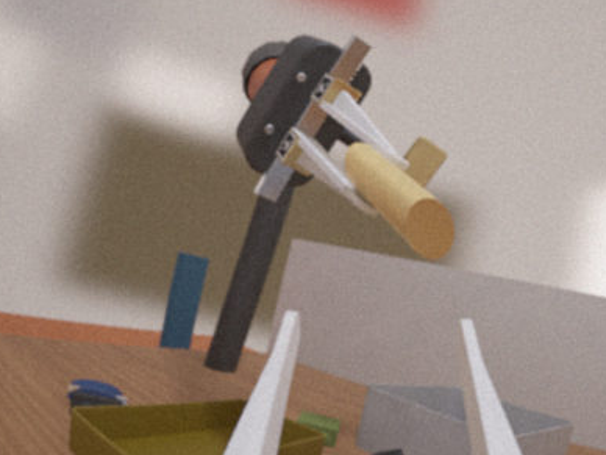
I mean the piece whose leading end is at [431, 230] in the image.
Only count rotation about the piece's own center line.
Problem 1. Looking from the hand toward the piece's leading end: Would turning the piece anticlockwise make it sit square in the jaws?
No
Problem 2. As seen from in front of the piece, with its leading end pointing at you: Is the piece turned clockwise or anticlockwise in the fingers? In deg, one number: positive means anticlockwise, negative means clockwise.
-26.3
